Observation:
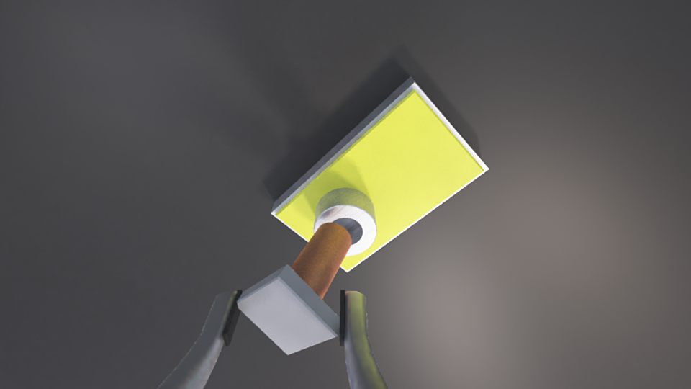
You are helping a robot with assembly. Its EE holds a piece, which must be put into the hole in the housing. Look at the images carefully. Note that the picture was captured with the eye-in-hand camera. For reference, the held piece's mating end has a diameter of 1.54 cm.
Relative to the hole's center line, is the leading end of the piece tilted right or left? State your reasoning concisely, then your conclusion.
Leading end at (334,236)
30 mm back along its center line: (303,286)
If it were straight, that would be at (332,289)
The difference has a component of 29.1 px left
At about 2.9 px/mm, that's 29.1 / 2.9 = 10.0 mm
Its tail end leans asin(10.0 / 30) = 19° that way, so its leading end points right
Answer: right

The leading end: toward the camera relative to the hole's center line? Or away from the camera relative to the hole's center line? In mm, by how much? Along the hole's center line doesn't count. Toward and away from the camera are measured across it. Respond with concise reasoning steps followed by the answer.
Leading end at (334,236), hole at (345,232)
Gap along the axis ≈ 8.8 mm
Pushed straight in, it lands at (335,224)
Its miss has a component of 7.7 px toward the camera
Scale that way ≈ 1.85 px/mm
Offset = 7.7 / 1.85 = 4.2 mm
Answer: toward, 4.2 mm
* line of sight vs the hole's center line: 37 degrees
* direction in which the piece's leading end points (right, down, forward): [0.34, -0.49, 0.80]
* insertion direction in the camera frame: [0.00, -0.52, 0.86]
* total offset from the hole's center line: 6.0 mm
